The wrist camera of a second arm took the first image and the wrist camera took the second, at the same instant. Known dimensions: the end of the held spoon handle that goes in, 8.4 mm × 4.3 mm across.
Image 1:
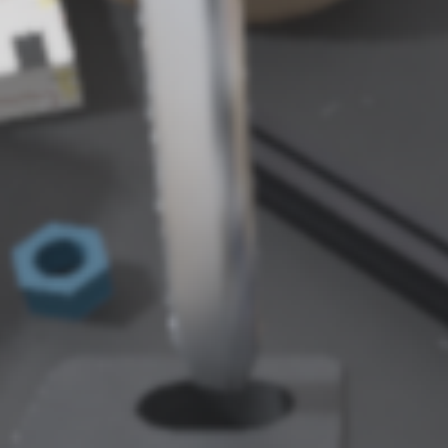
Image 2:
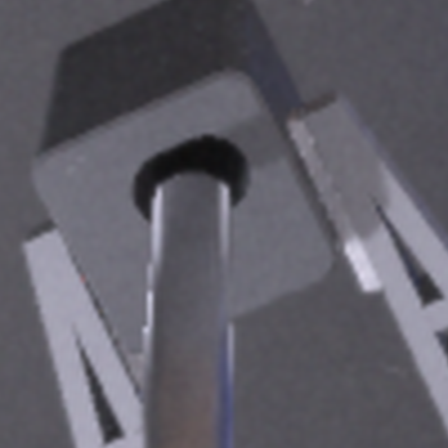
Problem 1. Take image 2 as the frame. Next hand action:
Roll the held spoon handle 25° anticlockwise, as seen from its back end. Then push it straight in.
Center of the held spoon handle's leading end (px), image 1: (220, 381)
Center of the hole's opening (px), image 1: (215, 404)
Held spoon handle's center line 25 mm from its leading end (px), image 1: (198, 107)
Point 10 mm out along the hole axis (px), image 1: (210, 300)
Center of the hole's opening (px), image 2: (191, 183)
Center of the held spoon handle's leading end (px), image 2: (192, 183)
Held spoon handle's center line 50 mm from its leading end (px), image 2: (187, 394)
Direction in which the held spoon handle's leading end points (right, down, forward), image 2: [0.02, -0.37, 0.93]
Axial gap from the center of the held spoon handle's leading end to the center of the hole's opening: 1.9 mm
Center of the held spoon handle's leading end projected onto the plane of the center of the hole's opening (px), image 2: (192, 177)
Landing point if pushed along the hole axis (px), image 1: (221, 401)
